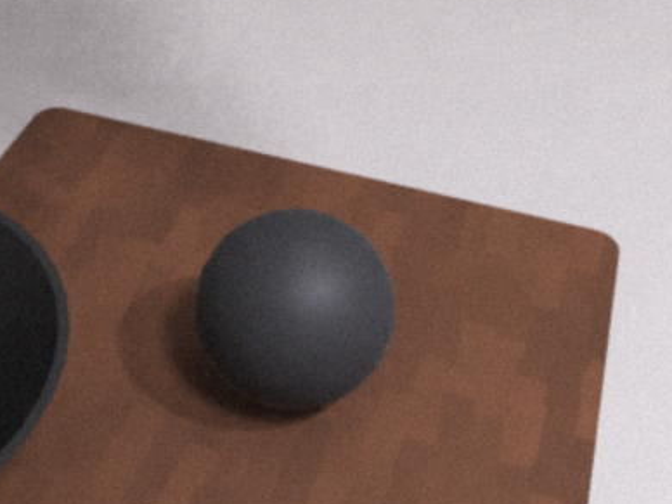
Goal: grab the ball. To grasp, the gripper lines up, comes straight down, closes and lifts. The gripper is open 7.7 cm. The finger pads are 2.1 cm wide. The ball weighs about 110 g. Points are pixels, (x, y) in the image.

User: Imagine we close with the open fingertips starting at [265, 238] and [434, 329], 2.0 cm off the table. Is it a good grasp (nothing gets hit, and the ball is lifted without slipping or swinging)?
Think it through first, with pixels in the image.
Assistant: Way in: clear.
The fingers overlap it by 3.9 cm from their tips.
They meet a corner or a slope.
That's too steep for friction to hold.
Answer: No.
